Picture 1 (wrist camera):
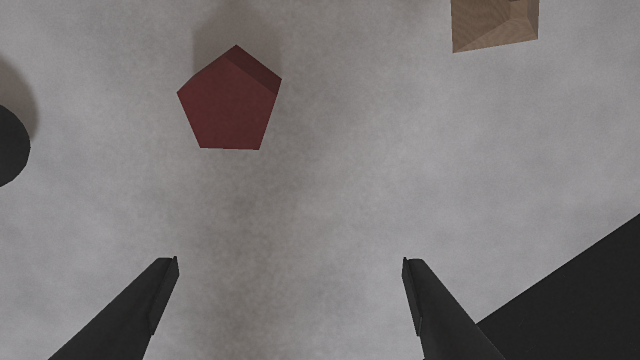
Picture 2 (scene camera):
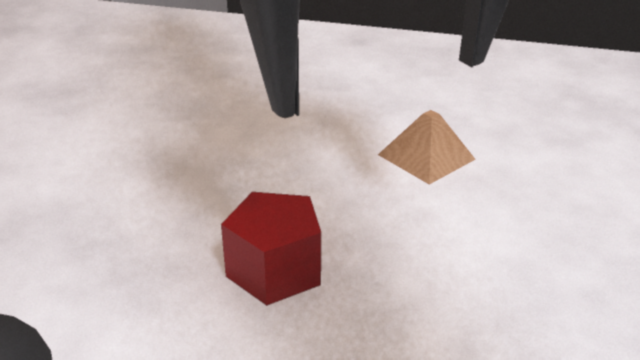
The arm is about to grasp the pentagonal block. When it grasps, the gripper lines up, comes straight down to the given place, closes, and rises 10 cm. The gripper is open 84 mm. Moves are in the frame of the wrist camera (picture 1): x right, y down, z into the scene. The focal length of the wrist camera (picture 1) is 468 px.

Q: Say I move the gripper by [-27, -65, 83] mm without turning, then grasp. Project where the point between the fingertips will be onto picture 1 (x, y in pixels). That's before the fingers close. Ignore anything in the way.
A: [250, 121]

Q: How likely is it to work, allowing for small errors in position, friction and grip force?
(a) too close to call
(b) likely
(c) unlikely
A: b

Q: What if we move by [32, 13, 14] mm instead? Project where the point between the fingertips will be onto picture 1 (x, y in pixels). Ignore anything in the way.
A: [370, 292]

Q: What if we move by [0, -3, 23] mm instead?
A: [293, 249]

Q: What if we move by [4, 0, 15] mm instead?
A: [301, 259]

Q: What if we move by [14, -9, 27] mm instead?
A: [327, 232]

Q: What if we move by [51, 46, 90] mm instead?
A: [389, 318]

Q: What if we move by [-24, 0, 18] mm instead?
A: [235, 257]

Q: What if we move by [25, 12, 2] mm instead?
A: [356, 295]
